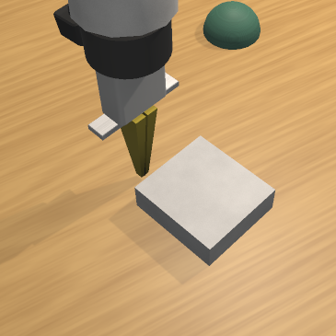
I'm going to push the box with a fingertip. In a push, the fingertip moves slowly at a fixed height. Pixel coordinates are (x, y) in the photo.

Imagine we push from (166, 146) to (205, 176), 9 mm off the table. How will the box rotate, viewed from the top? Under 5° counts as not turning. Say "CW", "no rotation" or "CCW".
CW
